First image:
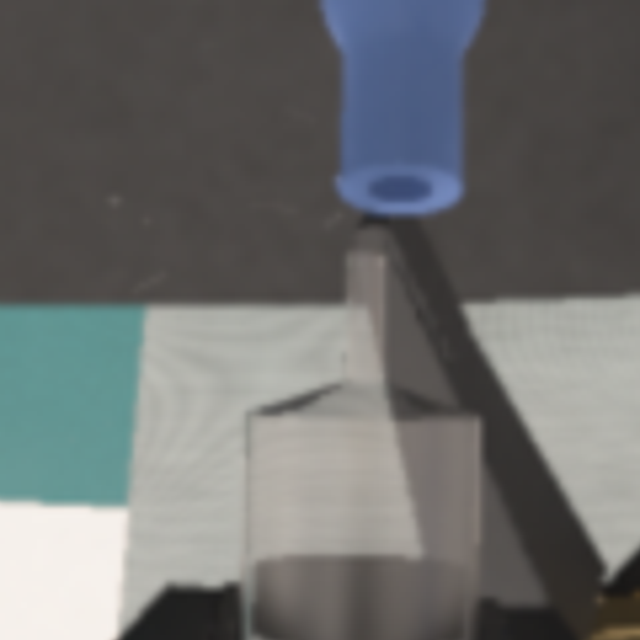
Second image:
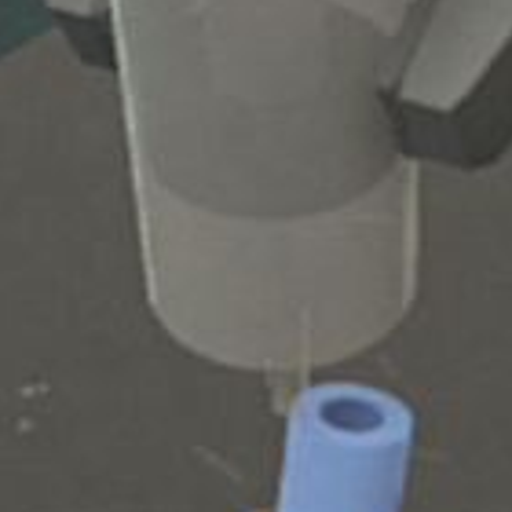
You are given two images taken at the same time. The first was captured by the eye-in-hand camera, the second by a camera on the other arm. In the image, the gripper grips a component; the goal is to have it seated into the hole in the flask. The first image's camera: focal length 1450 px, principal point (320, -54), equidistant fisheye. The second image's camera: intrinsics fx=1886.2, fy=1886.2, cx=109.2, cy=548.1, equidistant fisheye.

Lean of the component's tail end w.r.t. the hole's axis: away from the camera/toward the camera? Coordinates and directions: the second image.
toward
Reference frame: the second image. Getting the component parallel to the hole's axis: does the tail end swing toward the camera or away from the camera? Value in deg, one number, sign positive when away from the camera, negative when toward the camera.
16
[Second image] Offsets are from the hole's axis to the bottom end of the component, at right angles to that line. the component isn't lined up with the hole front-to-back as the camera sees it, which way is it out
forward, toward the camera
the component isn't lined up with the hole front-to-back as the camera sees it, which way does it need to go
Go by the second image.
back, away from the camera
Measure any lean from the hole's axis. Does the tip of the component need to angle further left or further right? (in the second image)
Further left
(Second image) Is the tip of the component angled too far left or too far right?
Too far right
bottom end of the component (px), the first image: (366, 254)
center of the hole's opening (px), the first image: (400, 190)
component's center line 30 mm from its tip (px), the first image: (358, 594)
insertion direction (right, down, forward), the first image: [0.04, -0.83, 0.56]
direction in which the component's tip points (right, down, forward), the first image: [0.02, -0.96, 0.28]
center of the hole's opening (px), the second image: (351, 414)
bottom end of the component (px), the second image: (289, 403)
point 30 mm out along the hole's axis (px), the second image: (397, 83)
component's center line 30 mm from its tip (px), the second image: (271, 109)
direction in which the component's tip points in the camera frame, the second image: [0.11, 0.63, 0.77]
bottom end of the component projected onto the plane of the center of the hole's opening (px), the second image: (285, 437)
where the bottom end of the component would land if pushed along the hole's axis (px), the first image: (367, 220)
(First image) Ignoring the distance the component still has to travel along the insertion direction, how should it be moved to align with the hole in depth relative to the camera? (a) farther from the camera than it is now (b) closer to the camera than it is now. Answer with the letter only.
b
